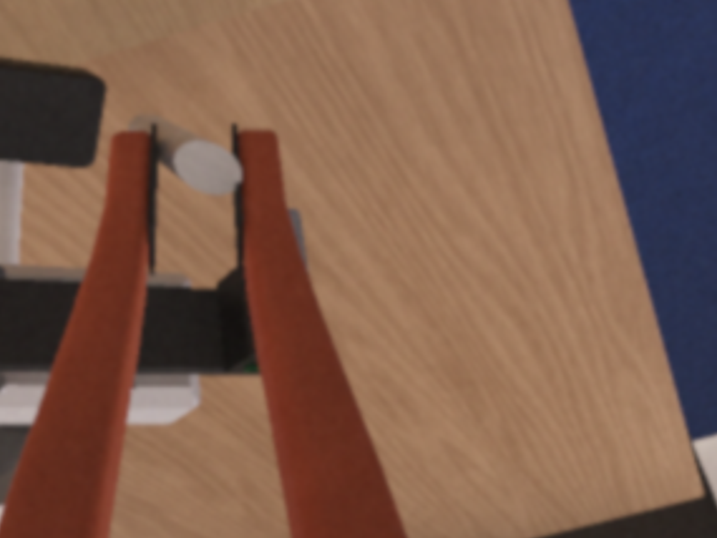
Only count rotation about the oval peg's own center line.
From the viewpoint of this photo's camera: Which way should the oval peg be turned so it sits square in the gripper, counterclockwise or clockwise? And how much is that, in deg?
counterclockwise, 27°
